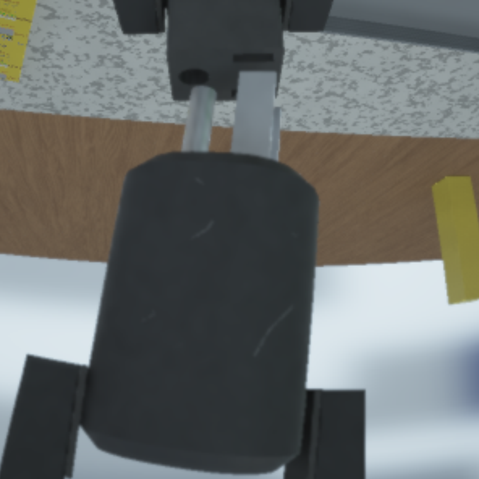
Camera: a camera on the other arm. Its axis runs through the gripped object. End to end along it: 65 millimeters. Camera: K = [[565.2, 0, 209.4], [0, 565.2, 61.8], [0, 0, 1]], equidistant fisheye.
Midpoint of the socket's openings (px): (225, 76)
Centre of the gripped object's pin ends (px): (234, 90)
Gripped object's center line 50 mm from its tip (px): (200, 366)
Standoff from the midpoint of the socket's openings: 3 mm
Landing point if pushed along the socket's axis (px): (234, 76)
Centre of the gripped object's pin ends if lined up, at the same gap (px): (225, 90)
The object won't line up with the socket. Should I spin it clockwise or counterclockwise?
Spin it 10° clockwise.
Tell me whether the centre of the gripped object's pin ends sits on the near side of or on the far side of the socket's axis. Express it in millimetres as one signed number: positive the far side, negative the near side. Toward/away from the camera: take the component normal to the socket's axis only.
0
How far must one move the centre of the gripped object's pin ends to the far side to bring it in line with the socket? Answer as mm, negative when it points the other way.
0
